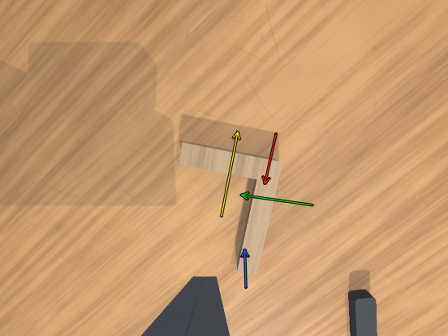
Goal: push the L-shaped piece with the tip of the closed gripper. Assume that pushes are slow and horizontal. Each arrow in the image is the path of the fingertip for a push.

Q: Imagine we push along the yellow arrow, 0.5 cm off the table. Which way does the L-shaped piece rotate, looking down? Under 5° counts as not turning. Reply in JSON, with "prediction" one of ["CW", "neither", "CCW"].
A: {"prediction": "CW"}
